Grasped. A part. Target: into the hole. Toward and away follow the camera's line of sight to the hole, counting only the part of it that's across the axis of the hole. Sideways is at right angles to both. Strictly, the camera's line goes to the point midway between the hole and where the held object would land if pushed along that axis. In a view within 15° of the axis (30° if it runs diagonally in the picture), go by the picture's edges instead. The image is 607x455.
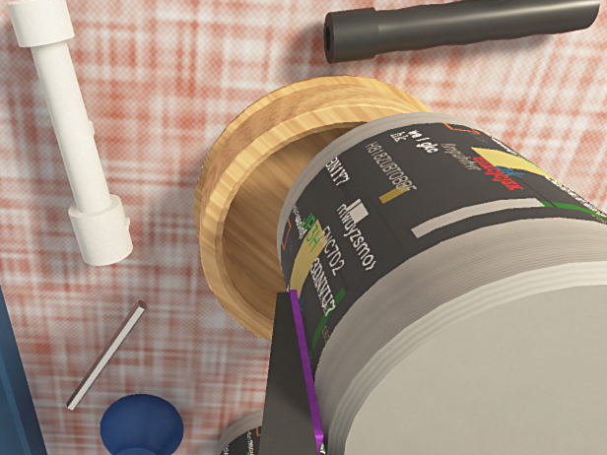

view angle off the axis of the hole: 32°
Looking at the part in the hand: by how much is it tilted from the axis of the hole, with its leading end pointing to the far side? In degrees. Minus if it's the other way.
0
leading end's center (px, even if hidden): (393, 227)
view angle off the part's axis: 34°
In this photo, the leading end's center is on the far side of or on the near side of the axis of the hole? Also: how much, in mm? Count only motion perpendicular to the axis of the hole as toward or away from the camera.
2.8 mm to the near side
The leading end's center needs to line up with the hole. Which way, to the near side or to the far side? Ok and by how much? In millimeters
2.8 mm to the far side
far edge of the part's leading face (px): (430, 303)
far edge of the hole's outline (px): (383, 324)
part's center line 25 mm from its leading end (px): (429, 282)
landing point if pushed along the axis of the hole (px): (384, 212)
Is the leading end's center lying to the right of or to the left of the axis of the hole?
right
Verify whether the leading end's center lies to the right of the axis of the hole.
yes
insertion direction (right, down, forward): [-0.01, -0.53, 0.85]
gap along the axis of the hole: 8.5 mm
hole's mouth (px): (339, 245)
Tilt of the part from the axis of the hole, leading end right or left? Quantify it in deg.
1° left
